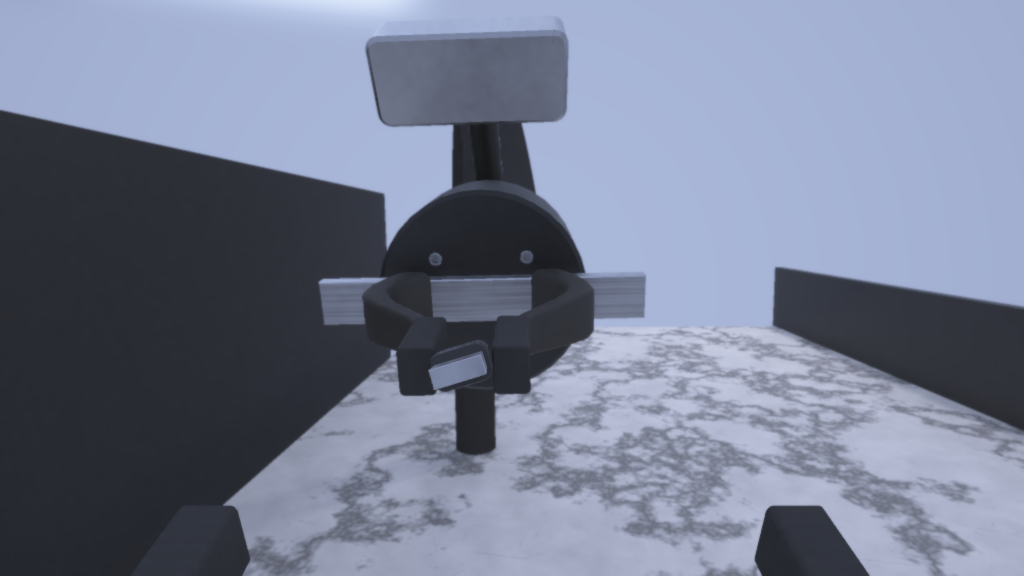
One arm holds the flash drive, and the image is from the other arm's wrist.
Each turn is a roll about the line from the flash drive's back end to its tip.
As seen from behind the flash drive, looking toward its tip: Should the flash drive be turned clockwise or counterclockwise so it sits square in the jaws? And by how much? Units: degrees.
Counterclockwise, 16 deg
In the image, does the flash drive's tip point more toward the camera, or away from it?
Toward
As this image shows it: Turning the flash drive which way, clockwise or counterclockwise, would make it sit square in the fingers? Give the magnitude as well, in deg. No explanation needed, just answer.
Clockwise, 16 deg
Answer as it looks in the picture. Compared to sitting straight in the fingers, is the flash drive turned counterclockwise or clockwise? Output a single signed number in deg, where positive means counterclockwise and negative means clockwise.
16
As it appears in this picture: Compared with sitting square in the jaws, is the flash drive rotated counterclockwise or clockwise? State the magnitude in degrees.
Counterclockwise, 16 deg
